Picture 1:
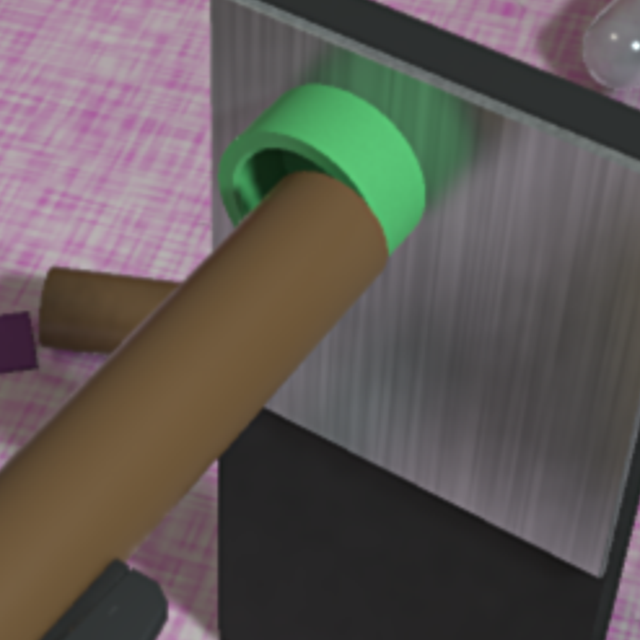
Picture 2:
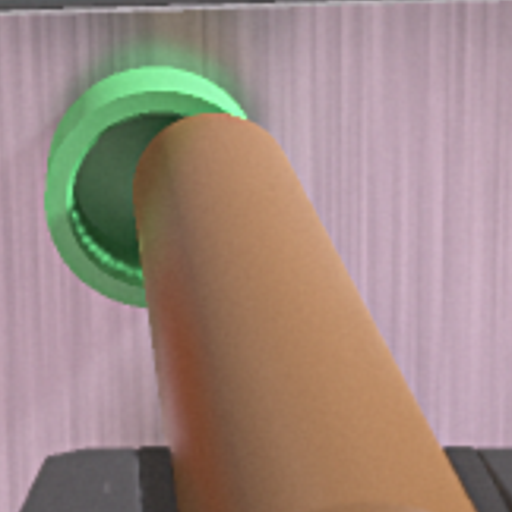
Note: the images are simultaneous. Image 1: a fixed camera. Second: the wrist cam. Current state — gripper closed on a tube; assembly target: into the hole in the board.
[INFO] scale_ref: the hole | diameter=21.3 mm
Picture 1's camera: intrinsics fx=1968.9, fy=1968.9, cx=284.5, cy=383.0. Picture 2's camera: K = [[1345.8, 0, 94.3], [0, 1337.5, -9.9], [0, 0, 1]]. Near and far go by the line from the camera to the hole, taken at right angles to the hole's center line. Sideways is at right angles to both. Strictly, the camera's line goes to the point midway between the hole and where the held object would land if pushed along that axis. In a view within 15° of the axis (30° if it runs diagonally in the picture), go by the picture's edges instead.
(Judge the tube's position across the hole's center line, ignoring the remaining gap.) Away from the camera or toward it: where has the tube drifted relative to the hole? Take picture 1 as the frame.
Toward it
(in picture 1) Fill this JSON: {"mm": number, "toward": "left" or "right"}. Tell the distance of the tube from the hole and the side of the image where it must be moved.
{"mm": 4.8, "toward": "left"}
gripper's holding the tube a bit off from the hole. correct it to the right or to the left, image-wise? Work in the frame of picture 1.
to the left
